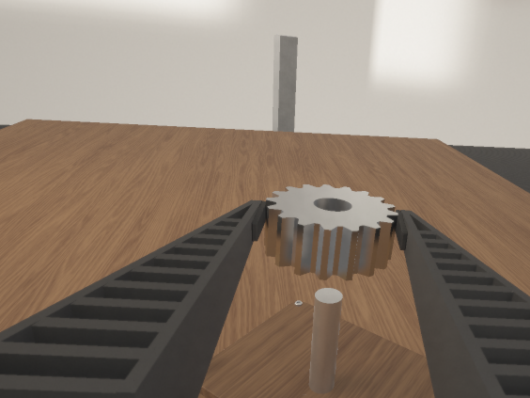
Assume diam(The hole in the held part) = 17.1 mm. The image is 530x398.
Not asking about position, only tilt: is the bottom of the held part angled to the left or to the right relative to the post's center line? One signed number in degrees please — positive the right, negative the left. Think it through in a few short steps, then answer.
Bottom at (328, 248)
20 mm back along its center line: (332, 207)
If it were straight, that would be at (331, 208)
The difference has a component of 1.1 px to the right
At about 2.28 px/mm, that's 1.1 / 2.28 = 0.5 mm
Its top leans asin(0.5 / 20) = 1° that way, so its bottom points to the left
So: -1

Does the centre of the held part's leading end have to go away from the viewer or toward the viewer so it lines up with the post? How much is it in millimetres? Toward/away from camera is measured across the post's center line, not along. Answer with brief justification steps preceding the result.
Bottom at (328, 248), post at (328, 295)
Gap along the axis ≈ 26.8 mm
Pushed straight on, it lands at (324, 298)
Its miss has a component of 3.6 px toward the viewer
Scale that way ≈ 1.16 px/mm
Offset = 3.6 / 1.16 = 3.1 mm
So: away, 3.1 mm

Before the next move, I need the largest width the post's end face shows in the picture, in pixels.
28 px

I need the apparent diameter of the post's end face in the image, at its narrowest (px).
15 px

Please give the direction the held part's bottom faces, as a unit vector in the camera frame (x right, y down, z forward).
[-0.12, 0.93, 0.35]

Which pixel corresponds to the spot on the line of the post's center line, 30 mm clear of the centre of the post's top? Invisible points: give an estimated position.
(333, 239)
